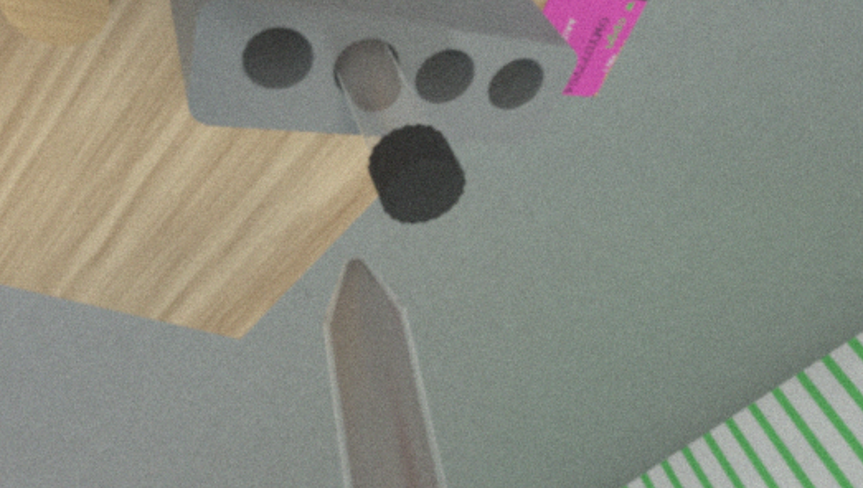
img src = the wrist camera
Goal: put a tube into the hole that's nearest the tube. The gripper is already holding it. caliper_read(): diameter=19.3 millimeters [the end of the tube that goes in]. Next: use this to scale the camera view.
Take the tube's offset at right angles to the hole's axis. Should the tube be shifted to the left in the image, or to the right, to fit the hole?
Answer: It should be shifted to the left.
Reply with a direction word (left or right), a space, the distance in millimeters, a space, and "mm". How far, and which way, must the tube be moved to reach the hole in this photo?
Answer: left 2 mm
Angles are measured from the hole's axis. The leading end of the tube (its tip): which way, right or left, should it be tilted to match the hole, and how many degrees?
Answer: Left, 6.7°
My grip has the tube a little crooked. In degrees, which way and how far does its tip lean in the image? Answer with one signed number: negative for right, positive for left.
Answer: -6.7°
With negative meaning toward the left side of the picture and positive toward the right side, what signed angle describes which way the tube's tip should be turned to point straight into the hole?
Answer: -6.7°
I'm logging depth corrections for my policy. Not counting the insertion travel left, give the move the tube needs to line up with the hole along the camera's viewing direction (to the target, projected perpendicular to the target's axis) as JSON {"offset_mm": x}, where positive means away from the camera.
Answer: {"offset_mm": -8}
